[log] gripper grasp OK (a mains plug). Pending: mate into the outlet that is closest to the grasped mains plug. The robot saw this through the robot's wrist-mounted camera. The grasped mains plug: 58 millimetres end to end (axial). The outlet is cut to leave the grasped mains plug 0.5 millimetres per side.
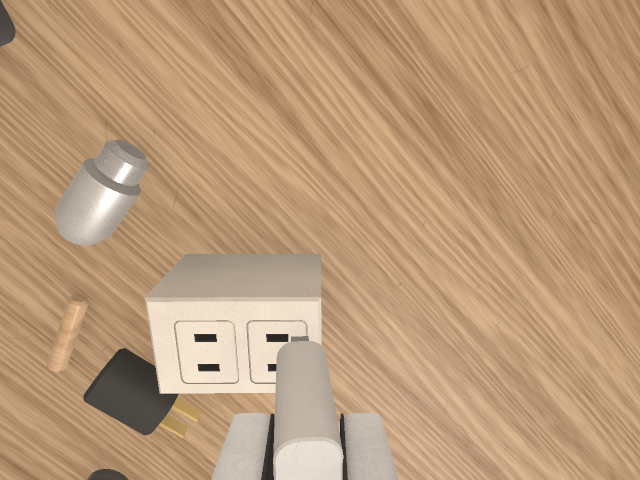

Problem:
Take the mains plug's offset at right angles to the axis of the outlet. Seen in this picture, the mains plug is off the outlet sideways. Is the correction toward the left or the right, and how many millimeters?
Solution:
Toward the left, 8.0 mm

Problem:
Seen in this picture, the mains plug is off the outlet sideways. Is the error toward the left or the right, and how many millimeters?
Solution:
Toward the right, 8.0 mm

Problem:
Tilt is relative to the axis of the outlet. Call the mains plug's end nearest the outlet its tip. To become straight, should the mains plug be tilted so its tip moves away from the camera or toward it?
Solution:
It should be tilted so its tip moves toward the camera.

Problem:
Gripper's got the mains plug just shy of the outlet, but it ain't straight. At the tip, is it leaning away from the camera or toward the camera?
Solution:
Away

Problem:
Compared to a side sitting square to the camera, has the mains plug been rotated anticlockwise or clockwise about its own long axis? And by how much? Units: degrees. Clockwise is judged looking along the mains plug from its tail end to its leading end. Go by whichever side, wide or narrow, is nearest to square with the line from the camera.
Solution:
Clockwise, 2°

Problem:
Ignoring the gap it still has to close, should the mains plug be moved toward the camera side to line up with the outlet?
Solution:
No

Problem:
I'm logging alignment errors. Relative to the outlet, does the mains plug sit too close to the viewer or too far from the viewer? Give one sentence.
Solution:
It sits too close to the viewer.

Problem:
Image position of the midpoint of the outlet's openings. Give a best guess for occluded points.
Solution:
(278, 352)

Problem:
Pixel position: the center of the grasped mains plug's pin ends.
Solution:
(300, 352)

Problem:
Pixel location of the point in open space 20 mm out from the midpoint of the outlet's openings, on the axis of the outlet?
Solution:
(271, 388)

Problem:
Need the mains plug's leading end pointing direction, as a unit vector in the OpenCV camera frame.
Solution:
[-0.09, -0.29, 0.95]

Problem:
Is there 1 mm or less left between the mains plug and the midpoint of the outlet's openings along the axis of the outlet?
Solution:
Yes

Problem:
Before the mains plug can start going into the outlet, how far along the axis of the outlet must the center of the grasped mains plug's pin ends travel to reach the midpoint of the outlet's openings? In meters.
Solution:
0.0005 m

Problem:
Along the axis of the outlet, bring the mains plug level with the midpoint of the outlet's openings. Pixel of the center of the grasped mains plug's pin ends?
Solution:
(300, 352)

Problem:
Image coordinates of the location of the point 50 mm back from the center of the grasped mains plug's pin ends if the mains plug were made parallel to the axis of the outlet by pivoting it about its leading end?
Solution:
(290, 468)

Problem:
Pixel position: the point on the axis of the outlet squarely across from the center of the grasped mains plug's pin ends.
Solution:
(277, 353)
